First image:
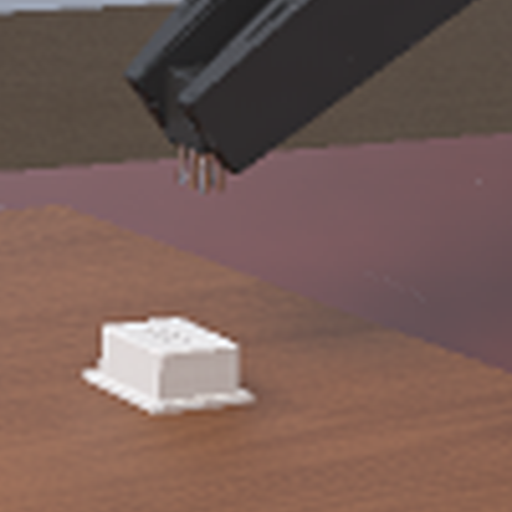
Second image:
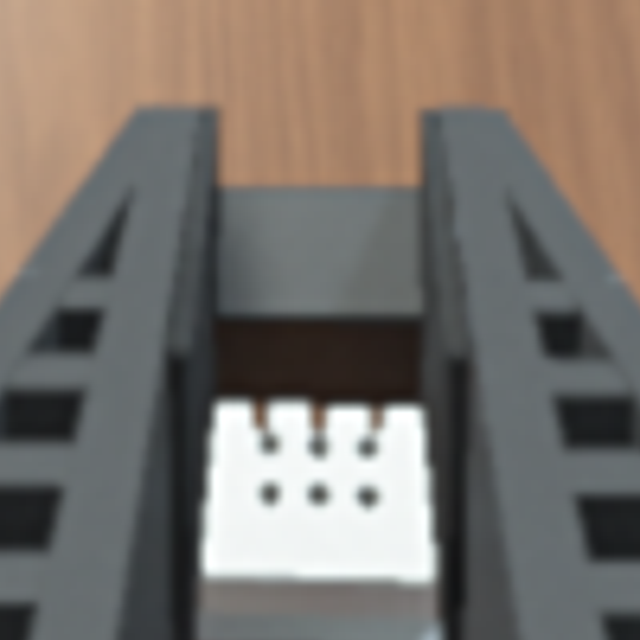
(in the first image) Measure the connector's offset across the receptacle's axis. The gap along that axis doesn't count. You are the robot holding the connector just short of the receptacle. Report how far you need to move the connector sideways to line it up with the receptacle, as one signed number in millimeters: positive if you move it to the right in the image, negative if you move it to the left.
-4.2 mm
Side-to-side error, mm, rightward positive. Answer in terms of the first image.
4.2 mm
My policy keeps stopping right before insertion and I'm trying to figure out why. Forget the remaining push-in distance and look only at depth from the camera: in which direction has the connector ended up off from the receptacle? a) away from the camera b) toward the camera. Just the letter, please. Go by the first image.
a
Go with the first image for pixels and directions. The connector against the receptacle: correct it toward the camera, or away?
toward the camera
